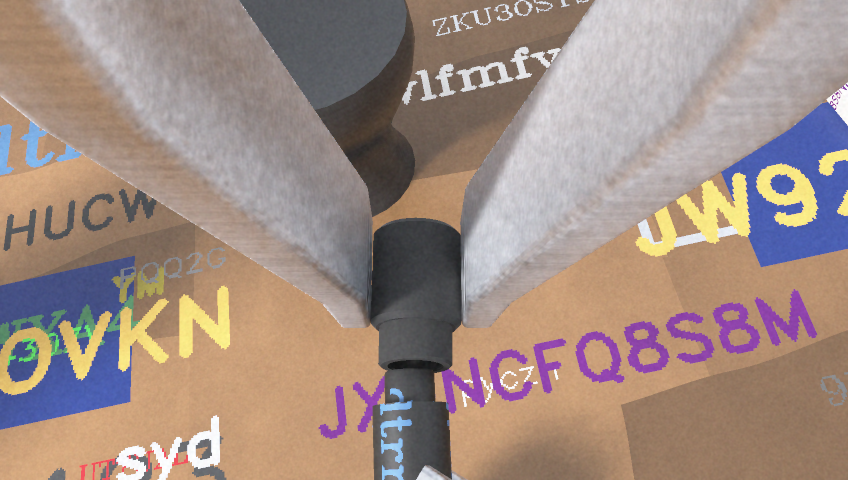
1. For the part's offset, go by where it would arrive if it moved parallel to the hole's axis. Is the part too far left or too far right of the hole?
left
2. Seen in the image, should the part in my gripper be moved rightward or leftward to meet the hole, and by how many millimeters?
Rightward, 1.0 mm
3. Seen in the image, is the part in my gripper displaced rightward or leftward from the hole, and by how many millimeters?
Leftward, 1.0 mm
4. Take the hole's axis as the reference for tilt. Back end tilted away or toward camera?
away
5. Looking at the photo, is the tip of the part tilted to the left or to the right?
To the left.
